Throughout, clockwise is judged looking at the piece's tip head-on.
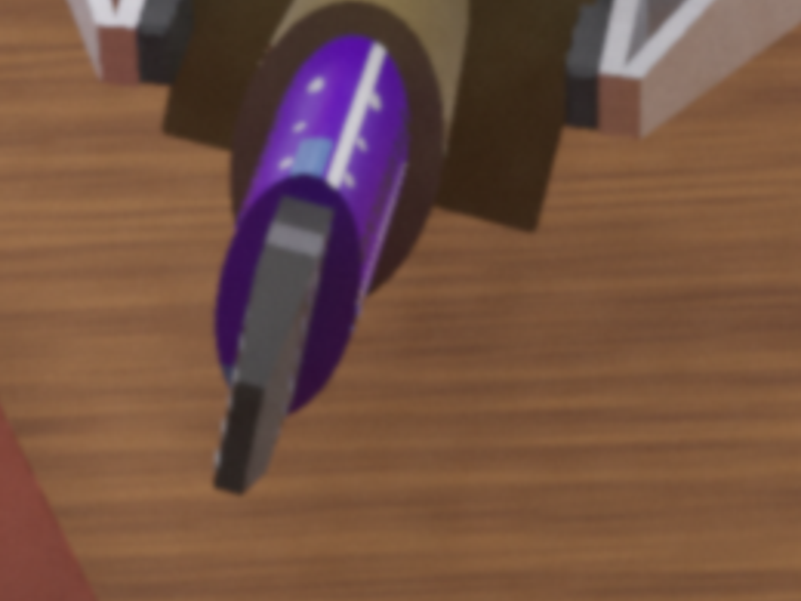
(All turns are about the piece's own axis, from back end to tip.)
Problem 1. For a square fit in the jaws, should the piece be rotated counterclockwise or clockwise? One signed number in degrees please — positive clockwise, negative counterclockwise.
-11
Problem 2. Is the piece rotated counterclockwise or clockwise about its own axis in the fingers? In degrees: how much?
Clockwise, 11 degrees
